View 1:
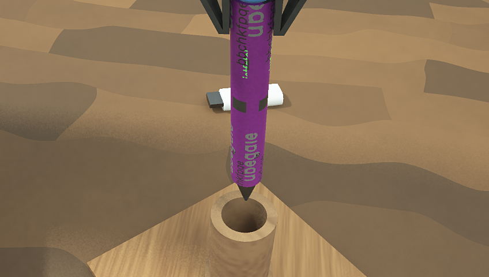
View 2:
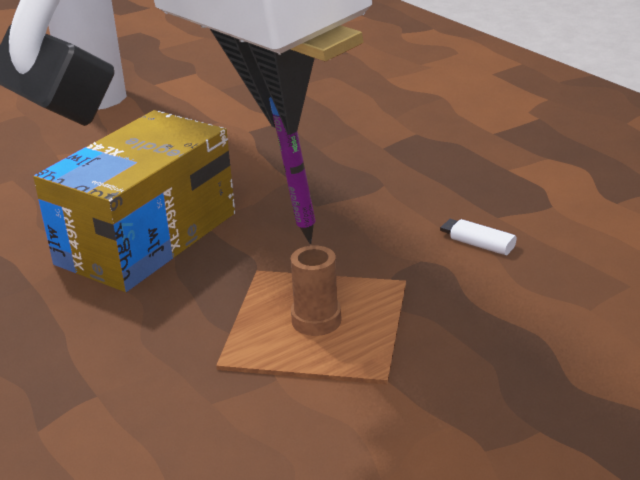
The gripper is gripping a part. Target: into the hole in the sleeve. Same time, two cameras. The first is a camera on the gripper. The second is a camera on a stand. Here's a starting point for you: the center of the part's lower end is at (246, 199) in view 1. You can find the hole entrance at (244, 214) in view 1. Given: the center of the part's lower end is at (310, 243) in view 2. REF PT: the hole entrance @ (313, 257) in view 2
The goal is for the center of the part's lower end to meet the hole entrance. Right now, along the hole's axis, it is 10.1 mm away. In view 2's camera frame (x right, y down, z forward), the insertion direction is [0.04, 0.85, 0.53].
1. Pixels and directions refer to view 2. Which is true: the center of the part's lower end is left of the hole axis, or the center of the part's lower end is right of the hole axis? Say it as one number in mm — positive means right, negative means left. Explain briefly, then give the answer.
Lower end at (310, 243), hole at (313, 257)
Gap along the axis ≈ 10.1 mm
Pushed straight in, it lands at (311, 258)
Its miss has a component of 1.9 px left
Scale that way ≈ 1.72 px/mm
Offset = 1.9 / 1.72 = 1.1 mm
So: -1.1
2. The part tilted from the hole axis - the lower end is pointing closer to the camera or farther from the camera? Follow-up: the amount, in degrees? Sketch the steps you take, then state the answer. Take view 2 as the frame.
If it were straight, the part would be seen about 58° from end-on
It's seen about 56° from end-on
Its top leans 58 - 56 = 2° closer to the camera, so its lower end points farther from the camera
So: farther, 2°
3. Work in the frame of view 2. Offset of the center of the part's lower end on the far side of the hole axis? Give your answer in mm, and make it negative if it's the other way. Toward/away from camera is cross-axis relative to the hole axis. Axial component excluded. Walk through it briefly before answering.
View 2: lower end at (310, 243), hole at (313, 257)
View 1: lower end at (246, 199), hole at (244, 214)
Let g be the gap along the axis, d the offset away from view 2's camera, and s the offset to the right in view 2
s ≈ -1.1 mm
In view 2 it looks 8.0 mm out along the axis: 0.84 g + 0.54 d = 8.0
In view 1 it looks 0.1 mm across the axis (right is positive): -0.83 d + 0.56 s = 0.1
Solving: g = 10.1 mm, d = -0.9 mm
So: -0.9
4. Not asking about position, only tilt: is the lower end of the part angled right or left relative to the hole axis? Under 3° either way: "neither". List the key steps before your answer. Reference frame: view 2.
Lower end at (310, 243)
50 mm back along its center line: (294, 169)
If it were straight, that would be at (306, 166)
The difference has a component of 11.5 px left
At about 1.83 px/mm, that's 11.5 / 1.83 = 6.3 mm
Its top leans asin(6.3 / 50) = 7° that way, so its lower end points right
So: right
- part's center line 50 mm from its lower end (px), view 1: (249, 100)
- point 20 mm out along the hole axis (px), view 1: (247, 178)
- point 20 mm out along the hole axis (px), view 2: (311, 227)
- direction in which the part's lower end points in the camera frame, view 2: [0.16, 0.81, 0.56]
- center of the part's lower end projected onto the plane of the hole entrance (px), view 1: (244, 217)
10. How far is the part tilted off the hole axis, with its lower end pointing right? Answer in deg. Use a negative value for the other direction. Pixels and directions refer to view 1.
+2
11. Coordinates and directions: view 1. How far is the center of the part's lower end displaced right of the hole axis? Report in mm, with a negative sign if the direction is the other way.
+0.1
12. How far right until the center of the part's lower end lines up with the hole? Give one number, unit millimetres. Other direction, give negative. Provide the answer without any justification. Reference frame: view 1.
-0.1
